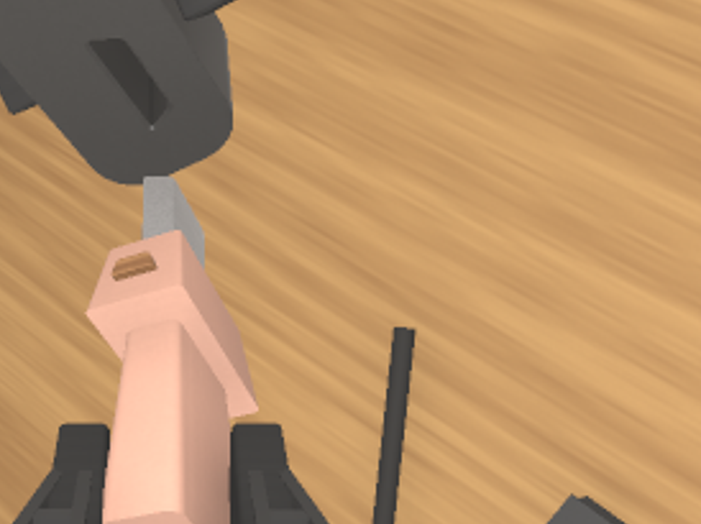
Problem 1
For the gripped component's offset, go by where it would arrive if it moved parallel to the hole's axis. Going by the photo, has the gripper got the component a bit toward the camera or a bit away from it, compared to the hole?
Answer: A bit away from the camera, 16 mm.

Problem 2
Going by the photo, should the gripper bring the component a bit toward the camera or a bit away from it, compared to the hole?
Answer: A bit toward the camera, 16 mm.

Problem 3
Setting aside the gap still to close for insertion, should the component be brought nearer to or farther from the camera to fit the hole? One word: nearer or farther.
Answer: nearer

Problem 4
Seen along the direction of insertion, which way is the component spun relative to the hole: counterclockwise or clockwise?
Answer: It's spun clockwise.

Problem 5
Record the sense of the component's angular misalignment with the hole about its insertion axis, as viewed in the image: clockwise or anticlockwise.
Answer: clockwise

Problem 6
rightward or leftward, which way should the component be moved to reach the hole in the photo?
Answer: leftward
